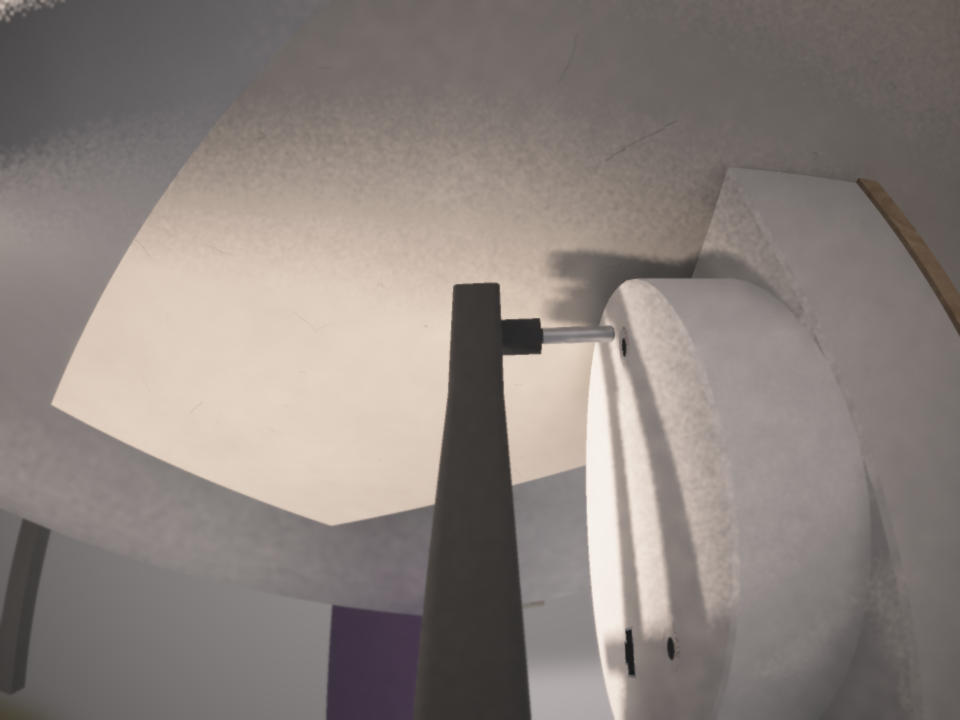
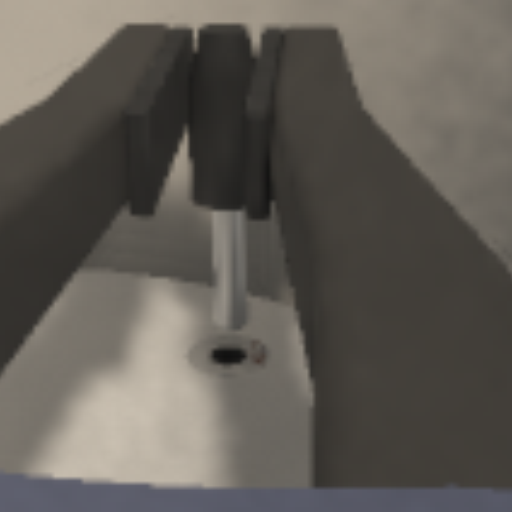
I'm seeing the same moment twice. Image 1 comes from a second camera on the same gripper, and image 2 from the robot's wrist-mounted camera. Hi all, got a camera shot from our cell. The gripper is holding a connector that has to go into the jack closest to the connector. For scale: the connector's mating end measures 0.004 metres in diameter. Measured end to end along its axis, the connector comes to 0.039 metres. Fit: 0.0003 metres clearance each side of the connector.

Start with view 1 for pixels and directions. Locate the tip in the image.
(613, 333)

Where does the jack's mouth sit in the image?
(624, 347)

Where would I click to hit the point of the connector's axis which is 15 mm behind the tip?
(552, 335)

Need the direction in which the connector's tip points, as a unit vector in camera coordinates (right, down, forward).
[1.00, -0.04, -0.05]

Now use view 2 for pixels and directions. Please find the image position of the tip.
(232, 325)

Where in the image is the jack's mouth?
(228, 355)

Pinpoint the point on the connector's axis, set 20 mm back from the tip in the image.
(227, 181)

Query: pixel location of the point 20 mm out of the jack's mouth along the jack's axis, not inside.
(222, 210)

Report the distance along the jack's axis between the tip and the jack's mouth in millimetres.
2 mm

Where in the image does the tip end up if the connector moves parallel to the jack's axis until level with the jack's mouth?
(232, 339)

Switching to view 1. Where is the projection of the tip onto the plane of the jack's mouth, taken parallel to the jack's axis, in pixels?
(621, 333)

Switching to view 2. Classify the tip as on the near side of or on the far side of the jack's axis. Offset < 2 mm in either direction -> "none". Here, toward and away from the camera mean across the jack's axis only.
Far side
